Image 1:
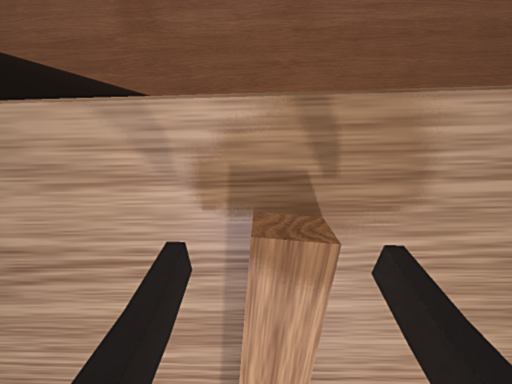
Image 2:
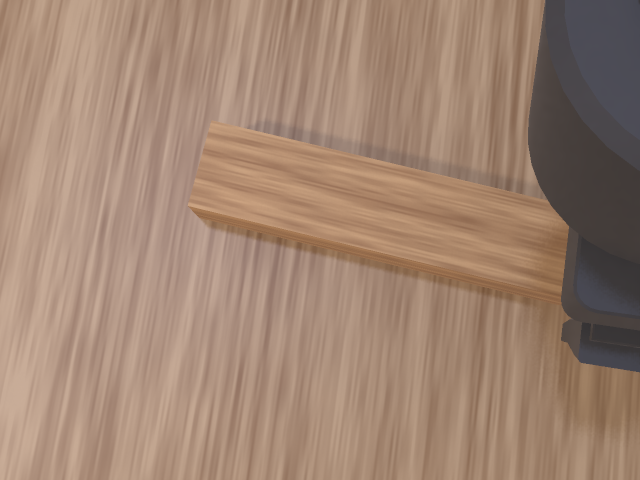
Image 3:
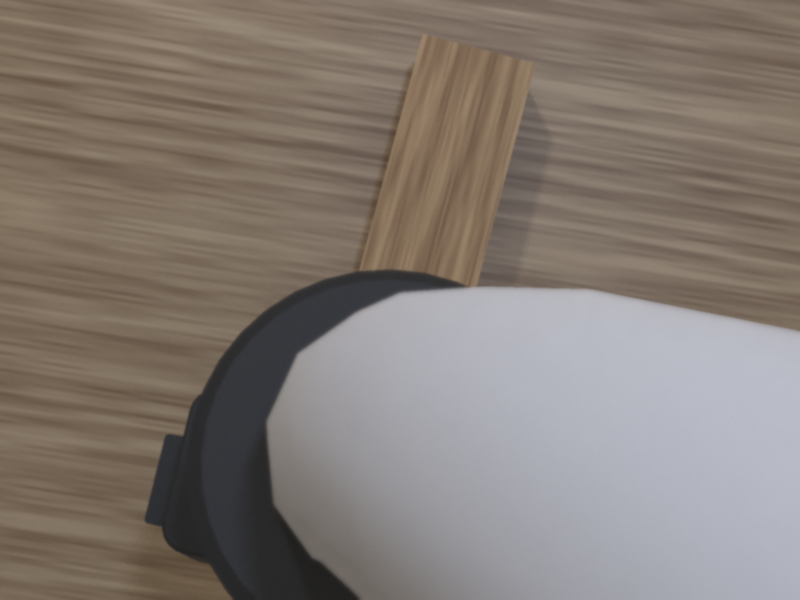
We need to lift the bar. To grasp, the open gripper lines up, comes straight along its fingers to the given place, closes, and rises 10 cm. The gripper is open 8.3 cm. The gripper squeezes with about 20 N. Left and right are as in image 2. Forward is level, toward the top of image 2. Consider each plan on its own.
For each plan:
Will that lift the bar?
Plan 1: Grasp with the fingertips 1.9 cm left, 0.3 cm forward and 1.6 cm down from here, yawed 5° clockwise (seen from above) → Yes
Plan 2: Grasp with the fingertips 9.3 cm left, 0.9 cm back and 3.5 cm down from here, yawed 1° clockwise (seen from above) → No
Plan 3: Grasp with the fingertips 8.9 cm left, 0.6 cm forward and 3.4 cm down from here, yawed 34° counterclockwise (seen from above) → No
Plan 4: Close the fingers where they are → No
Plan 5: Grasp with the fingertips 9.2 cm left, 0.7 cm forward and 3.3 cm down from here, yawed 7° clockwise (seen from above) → Yes
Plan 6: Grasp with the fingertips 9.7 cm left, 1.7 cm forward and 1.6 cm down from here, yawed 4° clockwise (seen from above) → Yes
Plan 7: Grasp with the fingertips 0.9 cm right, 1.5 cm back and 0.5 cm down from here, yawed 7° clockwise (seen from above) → No
